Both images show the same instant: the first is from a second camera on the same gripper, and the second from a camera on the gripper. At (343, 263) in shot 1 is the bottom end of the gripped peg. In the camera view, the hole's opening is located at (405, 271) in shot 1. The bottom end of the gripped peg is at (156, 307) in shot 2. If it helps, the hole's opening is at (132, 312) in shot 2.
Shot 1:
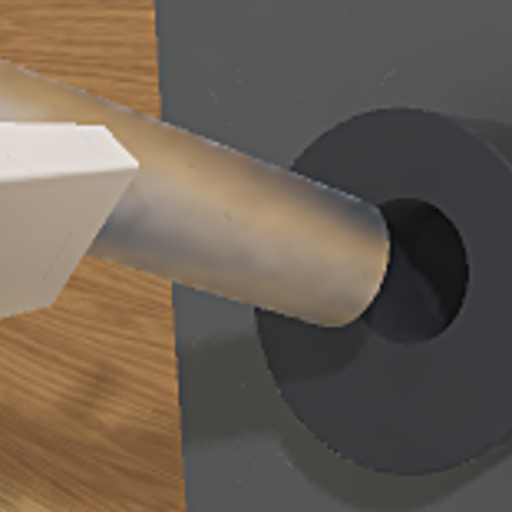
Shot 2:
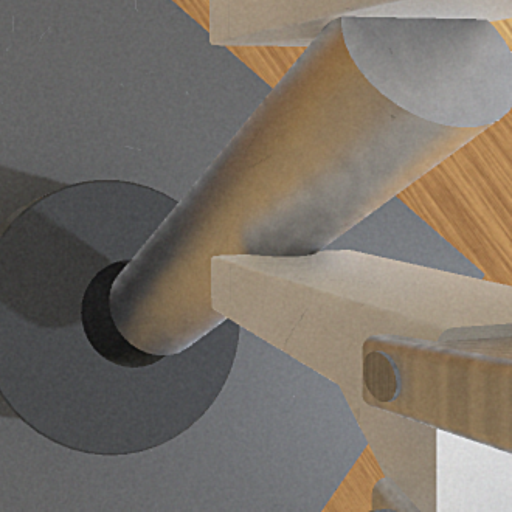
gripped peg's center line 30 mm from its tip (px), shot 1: (180, 207)
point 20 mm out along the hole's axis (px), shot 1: (330, 276)
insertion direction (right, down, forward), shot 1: [0.70, 0.01, 0.71]
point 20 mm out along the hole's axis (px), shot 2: (162, 319)
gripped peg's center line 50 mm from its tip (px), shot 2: (264, 204)
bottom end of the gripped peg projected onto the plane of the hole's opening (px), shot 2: (134, 303)
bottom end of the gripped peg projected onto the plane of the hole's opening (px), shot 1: (398, 260)

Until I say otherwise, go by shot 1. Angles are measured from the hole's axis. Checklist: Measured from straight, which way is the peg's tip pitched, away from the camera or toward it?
The tip is pitched 13° toward the camera.

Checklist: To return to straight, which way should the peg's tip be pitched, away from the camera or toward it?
The tip should be pitched 13° away from the camera.

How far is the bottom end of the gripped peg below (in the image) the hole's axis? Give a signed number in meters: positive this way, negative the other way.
-0.0019

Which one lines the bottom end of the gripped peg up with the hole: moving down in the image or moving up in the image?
down

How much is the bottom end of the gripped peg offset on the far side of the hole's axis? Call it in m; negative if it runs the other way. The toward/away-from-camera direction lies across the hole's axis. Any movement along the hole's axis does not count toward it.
0.0011

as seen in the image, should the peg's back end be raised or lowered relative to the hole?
it should be lowered.

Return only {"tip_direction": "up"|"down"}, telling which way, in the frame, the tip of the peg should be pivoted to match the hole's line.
{"tip_direction": "up"}

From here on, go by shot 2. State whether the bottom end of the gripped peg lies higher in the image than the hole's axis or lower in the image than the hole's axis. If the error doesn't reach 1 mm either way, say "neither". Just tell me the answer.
higher

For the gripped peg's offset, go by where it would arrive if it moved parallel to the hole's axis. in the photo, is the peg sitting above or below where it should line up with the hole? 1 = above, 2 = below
1

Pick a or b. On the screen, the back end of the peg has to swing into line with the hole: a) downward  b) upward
a
